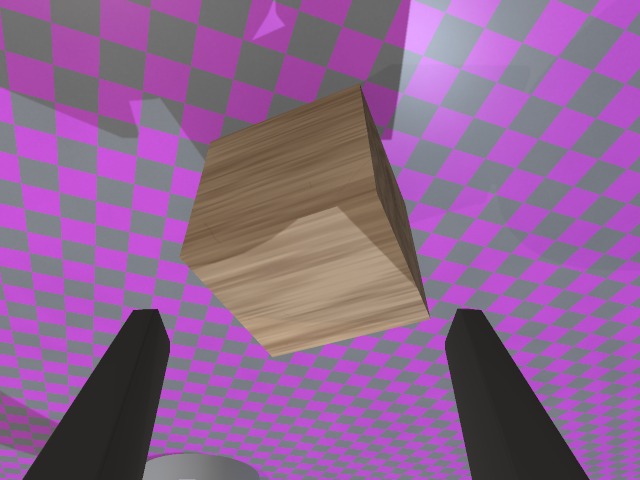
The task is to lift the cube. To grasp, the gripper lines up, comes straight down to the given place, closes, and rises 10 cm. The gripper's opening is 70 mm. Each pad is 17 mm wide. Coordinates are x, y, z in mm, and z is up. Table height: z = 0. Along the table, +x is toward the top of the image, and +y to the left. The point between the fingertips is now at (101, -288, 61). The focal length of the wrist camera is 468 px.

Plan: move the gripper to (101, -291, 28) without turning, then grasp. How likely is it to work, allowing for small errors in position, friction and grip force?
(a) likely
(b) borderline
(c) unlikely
b

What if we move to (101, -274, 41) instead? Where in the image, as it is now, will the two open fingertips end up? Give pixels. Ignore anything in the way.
(128, 264) and (384, 265)

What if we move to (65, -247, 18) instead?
(100, 285) and (293, 285)
